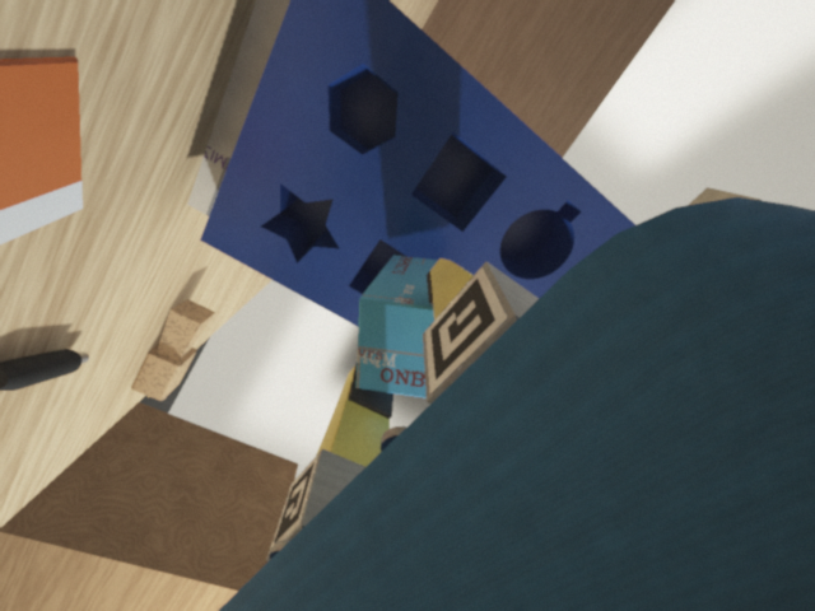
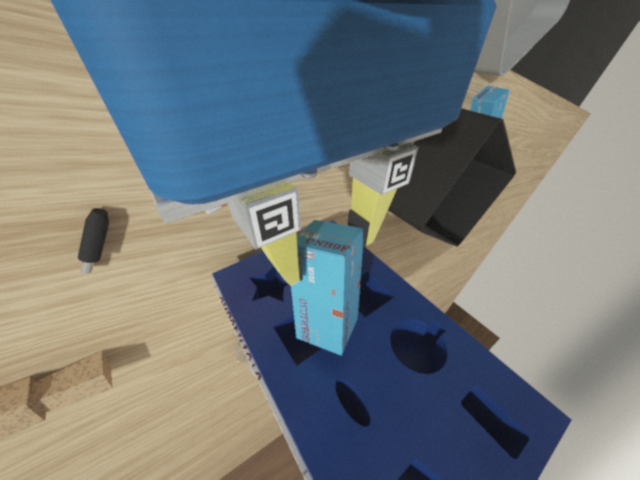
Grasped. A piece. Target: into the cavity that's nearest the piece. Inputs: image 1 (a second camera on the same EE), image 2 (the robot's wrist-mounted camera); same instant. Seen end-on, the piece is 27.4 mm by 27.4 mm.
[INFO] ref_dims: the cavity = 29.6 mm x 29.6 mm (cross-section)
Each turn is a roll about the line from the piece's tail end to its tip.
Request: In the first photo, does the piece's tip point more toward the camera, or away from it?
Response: Away
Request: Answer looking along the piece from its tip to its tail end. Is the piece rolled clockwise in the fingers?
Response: Yes
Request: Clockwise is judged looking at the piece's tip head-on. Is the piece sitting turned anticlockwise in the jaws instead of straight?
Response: No
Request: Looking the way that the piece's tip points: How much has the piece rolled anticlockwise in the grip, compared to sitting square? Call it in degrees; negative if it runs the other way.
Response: +30.7
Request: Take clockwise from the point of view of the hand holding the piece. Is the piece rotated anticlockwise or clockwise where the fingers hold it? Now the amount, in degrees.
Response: 30.7° anticlockwise
